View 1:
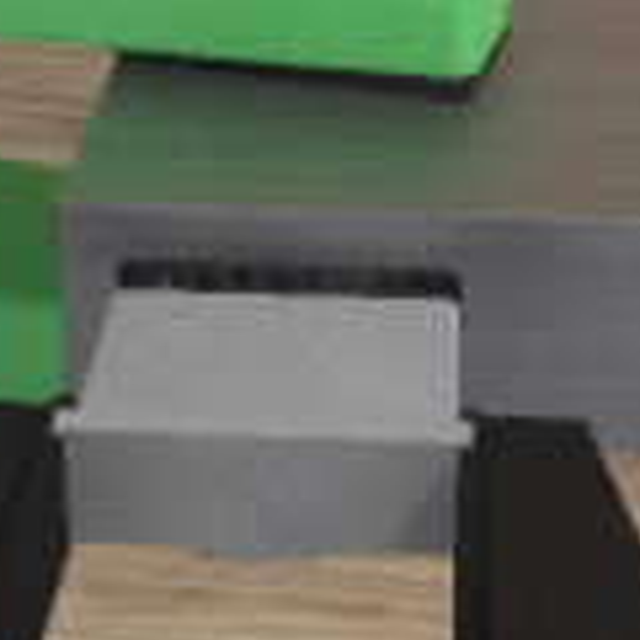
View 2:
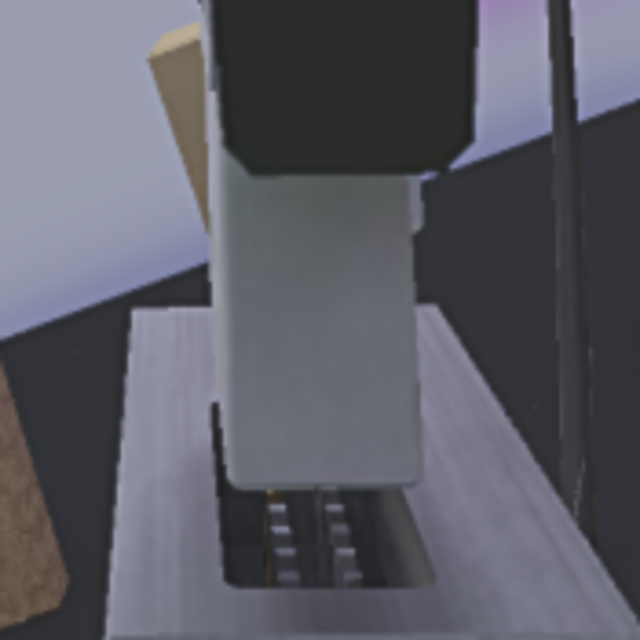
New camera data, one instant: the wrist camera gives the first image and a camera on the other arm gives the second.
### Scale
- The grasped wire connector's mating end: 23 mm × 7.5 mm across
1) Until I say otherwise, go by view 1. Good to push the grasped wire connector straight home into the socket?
Yes. It's lined up and straight, so guide it straight in.
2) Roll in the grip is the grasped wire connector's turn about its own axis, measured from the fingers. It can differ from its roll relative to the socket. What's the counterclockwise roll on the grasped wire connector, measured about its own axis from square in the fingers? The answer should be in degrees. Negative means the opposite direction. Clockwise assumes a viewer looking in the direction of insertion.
0.0
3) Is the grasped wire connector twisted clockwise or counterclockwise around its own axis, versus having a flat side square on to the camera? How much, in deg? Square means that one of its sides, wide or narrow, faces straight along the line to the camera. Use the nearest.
Counterclockwise, 7.8°
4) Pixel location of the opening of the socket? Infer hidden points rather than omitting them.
(289, 316)
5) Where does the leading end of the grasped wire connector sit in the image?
(285, 341)
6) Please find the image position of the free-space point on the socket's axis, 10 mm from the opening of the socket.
(276, 400)
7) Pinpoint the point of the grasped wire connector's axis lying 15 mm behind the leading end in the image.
(263, 479)
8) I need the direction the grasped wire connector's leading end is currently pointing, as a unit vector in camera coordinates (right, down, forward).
[0.02, -0.35, 0.94]
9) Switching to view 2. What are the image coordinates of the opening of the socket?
(306, 479)
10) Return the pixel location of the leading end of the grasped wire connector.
(303, 400)
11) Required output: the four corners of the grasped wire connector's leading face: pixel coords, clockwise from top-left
(212, 333), (359, 332), (428, 490), (228, 492)
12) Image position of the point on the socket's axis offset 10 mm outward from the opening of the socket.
(297, 231)
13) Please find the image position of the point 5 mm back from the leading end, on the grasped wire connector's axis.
(299, 277)
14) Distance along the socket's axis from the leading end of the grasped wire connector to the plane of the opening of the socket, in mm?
3 mm
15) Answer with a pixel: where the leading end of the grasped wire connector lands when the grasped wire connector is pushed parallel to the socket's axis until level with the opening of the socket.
(306, 479)
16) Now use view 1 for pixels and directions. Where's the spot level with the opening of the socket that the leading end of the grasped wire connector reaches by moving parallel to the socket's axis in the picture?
(289, 316)
